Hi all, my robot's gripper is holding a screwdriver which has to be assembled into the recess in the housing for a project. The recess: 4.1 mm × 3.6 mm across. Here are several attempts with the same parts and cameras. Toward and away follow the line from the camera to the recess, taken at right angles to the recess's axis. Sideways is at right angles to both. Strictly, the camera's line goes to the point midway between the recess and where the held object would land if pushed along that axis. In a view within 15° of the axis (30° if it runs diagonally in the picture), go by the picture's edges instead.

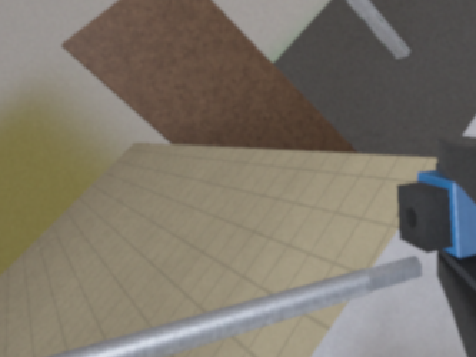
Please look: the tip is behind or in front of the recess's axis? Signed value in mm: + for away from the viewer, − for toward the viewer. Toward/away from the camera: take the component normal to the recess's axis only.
-2.7

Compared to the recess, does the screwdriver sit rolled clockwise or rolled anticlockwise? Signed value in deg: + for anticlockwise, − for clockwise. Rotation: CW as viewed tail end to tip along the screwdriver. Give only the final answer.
-2

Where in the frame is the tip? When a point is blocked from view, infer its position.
(417, 266)

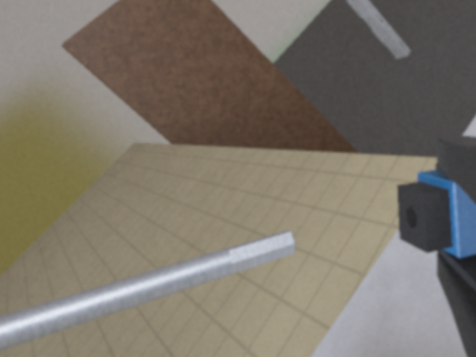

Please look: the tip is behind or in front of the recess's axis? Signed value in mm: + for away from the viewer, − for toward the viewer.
-1.0

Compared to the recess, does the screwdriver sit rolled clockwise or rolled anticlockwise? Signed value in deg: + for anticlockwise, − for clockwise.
-23

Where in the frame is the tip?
(292, 241)

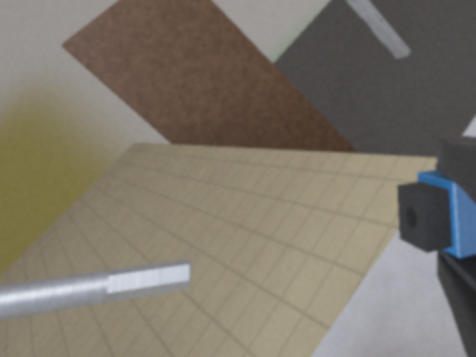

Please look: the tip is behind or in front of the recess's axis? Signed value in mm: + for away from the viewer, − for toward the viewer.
-3.8

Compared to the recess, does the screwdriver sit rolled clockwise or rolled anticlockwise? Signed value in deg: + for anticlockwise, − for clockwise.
24

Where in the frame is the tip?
(189, 273)

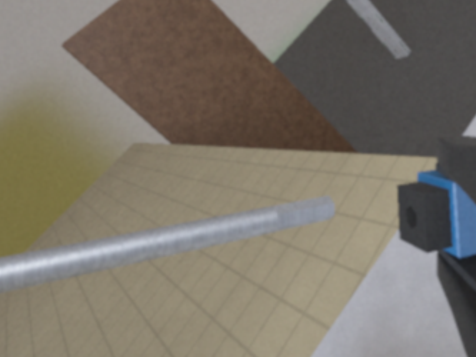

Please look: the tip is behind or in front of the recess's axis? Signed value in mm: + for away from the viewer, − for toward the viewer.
-3.6

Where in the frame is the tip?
(330, 207)

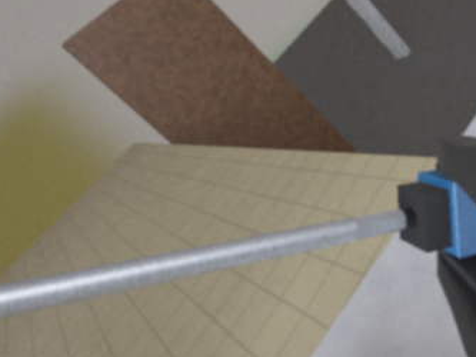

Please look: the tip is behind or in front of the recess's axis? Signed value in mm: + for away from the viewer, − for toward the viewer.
0.0

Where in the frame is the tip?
(401, 219)

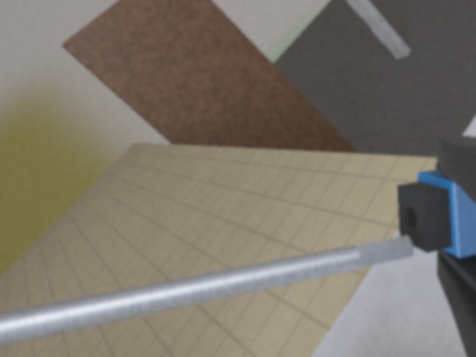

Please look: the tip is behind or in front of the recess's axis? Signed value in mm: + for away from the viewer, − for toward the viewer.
-2.5

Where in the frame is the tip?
(409, 246)

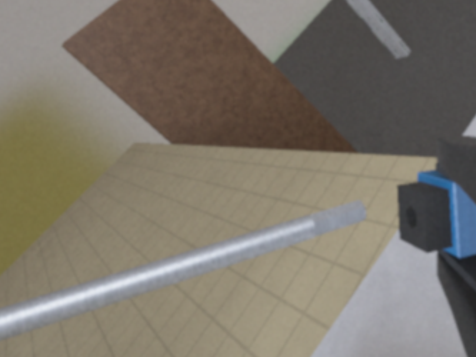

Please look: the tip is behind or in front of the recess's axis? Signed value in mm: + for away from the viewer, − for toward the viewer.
1.8

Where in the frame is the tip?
(362, 210)
